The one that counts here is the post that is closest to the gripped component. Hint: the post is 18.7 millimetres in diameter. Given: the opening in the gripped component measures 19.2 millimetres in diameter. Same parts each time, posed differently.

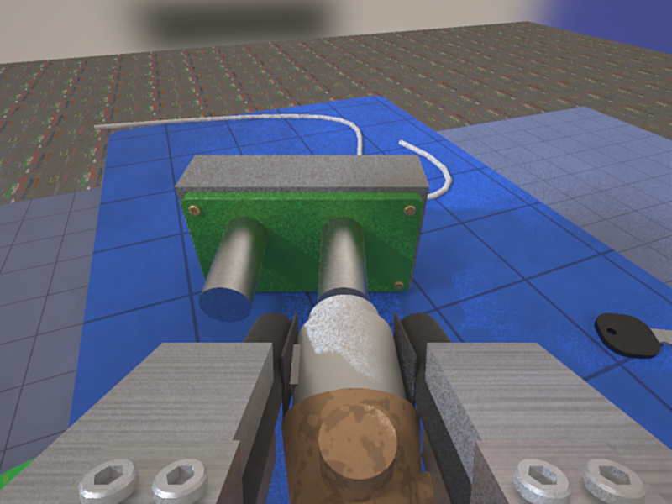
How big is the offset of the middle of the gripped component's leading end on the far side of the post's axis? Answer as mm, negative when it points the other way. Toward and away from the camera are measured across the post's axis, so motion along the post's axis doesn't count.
-3.4

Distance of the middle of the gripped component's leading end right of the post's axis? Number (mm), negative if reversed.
0.1

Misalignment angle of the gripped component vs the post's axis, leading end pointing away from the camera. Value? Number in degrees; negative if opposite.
6.5

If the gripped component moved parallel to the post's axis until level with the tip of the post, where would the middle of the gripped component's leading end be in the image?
[343, 299]

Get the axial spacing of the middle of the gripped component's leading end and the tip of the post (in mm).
9.9 mm

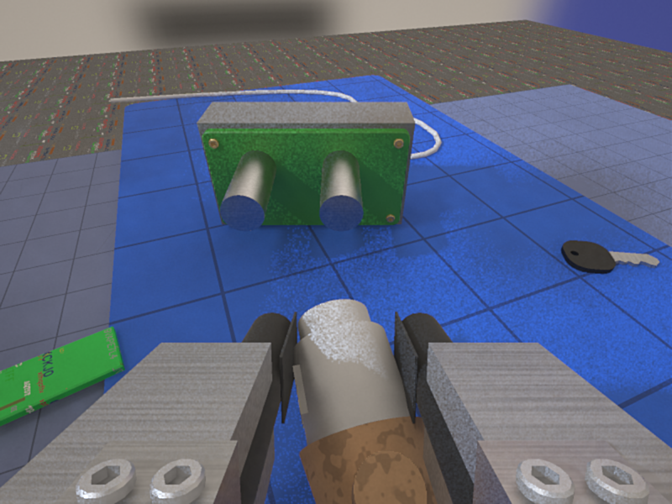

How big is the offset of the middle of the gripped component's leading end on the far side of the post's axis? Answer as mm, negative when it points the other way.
5.1

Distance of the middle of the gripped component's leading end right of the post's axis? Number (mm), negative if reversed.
-3.2

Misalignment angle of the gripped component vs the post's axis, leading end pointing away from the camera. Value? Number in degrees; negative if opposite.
-10.7

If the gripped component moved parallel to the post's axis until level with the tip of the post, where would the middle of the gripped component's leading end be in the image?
[333, 223]

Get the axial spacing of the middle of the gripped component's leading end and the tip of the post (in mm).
53.3 mm

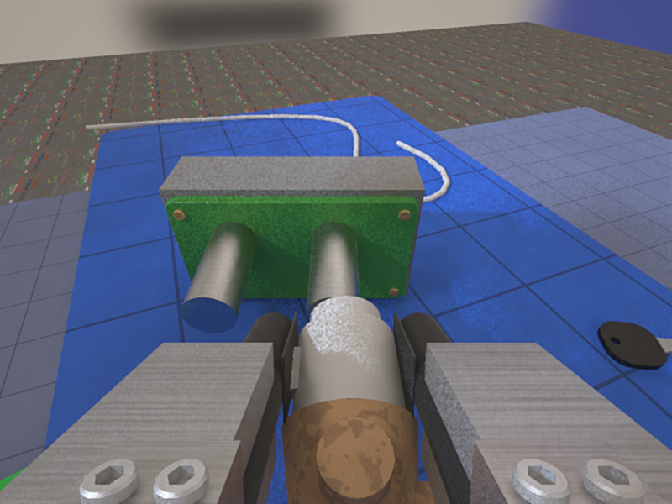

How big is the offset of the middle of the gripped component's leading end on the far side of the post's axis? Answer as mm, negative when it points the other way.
-1.2

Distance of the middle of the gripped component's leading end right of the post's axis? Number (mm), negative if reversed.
3.8

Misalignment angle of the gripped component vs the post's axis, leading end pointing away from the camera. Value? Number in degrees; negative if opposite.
2.5

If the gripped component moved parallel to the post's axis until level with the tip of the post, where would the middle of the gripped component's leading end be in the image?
[344, 313]

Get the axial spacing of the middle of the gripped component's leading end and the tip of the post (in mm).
3.0 mm
